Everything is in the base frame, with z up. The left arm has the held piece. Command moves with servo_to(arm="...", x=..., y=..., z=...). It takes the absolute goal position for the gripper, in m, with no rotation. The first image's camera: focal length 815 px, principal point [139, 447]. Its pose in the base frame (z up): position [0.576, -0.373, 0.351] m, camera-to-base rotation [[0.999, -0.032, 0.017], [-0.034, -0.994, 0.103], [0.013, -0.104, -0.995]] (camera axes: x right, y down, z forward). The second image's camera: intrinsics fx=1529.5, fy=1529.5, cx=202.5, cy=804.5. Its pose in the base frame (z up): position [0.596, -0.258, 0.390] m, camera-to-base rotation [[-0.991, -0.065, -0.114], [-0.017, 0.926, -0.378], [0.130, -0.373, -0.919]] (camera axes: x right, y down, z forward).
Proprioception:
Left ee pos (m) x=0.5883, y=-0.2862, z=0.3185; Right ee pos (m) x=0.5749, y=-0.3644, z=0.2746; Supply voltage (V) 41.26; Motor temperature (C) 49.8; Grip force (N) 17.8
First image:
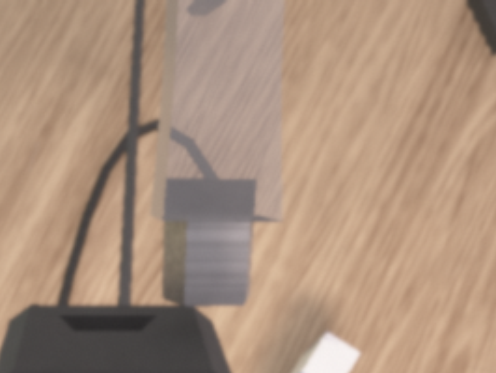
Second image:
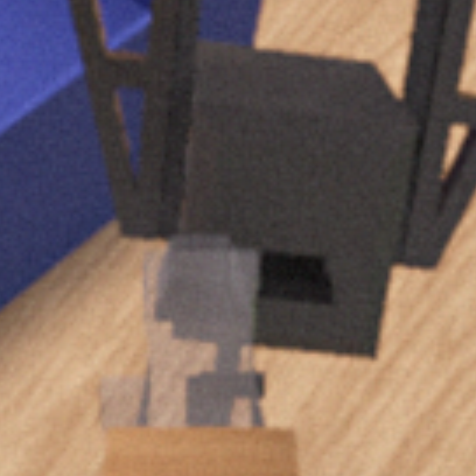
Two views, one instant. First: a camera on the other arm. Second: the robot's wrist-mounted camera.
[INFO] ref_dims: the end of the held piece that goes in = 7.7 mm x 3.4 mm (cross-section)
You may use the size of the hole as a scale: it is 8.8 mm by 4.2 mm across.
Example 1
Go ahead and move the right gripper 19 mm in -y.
servo_to(arm="right", x=0.5749, y=-0.3834, z=0.2746)
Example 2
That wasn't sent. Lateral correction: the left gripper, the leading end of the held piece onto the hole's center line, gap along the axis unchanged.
servo_to(arm="left", x=0.5797, y=-0.2850, z=0.3173)
